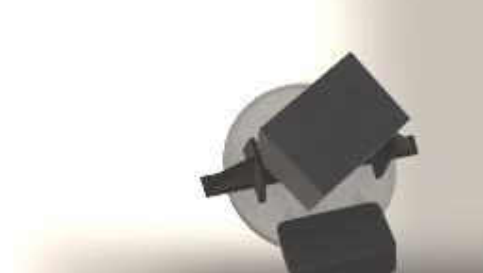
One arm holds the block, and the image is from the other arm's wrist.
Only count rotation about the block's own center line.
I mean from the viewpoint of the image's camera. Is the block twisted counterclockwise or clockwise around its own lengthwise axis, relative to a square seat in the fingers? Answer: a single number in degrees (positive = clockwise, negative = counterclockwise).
-29
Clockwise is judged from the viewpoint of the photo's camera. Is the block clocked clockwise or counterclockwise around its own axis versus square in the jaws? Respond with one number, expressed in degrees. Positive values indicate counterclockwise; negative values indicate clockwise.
29
